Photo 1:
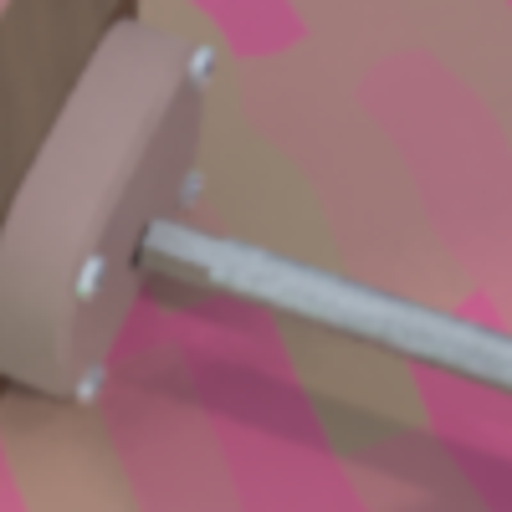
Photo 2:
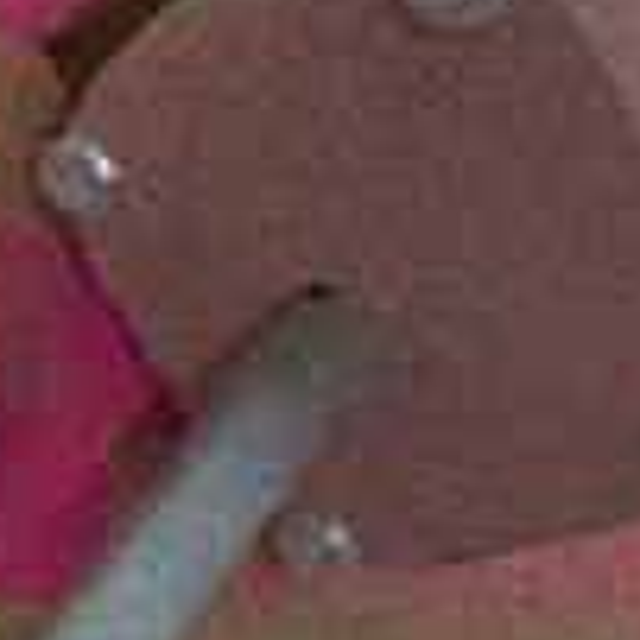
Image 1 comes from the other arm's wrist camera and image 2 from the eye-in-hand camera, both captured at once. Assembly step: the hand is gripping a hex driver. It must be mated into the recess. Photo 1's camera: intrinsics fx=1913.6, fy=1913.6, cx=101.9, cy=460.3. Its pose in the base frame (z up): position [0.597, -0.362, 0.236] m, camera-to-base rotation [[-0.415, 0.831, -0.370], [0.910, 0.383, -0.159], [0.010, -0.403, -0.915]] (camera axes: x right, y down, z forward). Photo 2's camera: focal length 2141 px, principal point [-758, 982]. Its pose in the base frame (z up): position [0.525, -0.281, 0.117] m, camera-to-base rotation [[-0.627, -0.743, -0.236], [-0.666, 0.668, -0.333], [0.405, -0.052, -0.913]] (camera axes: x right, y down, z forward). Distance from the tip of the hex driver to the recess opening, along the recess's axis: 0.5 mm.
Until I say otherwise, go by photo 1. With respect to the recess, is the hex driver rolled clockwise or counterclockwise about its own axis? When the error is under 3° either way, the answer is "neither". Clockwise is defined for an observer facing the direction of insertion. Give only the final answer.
clockwise
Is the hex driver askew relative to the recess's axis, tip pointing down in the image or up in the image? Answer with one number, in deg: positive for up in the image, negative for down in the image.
-2.5
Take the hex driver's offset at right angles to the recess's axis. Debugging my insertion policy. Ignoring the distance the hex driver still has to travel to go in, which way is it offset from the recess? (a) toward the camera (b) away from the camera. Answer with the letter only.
a
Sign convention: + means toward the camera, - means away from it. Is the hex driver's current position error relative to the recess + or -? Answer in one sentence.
The error is +.
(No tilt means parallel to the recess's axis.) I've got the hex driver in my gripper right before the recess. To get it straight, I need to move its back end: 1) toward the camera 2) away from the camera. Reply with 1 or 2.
1
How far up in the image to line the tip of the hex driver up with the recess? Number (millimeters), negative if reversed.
-0.9
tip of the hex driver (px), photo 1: [146, 237]
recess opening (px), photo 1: [142, 244]
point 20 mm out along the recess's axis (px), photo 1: [282, 299]
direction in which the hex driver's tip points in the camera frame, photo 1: [-0.93, -0.34, 0.14]
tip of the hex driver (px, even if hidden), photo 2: [338, 333]
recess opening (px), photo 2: [319, 334]
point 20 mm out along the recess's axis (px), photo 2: [166, 508]
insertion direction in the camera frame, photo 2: [0.67, -0.67, 0.33]
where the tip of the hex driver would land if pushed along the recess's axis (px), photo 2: [341, 329]
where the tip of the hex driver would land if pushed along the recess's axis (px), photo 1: [143, 236]
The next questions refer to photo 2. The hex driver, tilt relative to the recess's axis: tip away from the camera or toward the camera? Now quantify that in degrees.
toward, 1.4°
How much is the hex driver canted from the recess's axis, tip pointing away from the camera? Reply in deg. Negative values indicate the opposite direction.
-1.4
